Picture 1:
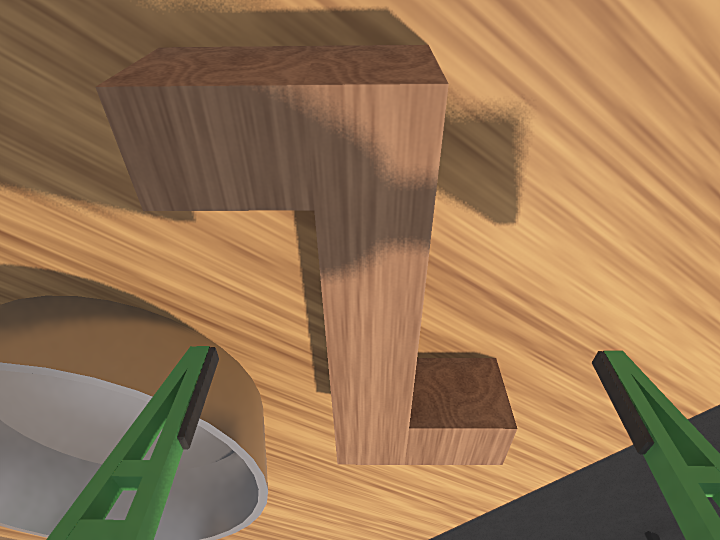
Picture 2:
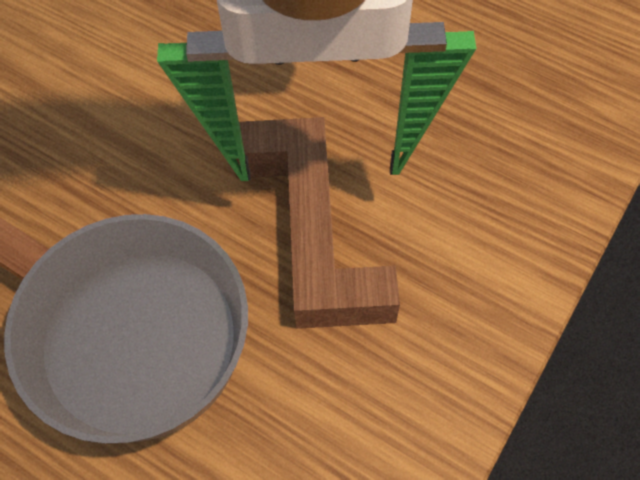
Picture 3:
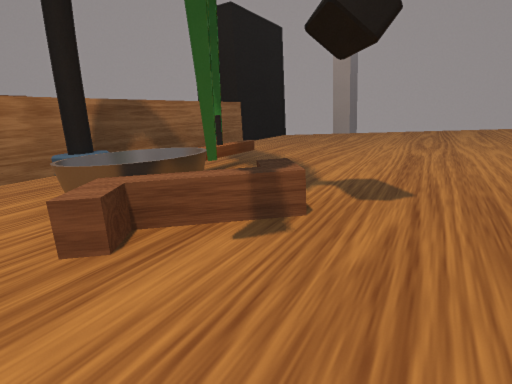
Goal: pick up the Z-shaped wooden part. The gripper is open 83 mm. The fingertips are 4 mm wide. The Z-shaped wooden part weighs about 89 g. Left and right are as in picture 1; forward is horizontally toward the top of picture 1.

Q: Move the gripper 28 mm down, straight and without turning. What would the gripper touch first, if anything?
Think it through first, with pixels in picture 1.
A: Path of the gripper's tip: (405, 354) to (398, 273)
Height above the table: 44 mm to 16 mm
Nothing is in the way.
Answer: Nothing

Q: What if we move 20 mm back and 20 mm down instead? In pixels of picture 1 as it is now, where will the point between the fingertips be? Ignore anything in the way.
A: (395, 345)

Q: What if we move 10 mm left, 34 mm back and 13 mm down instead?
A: (360, 393)

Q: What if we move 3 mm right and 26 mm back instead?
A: (411, 418)

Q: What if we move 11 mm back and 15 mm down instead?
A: (398, 336)
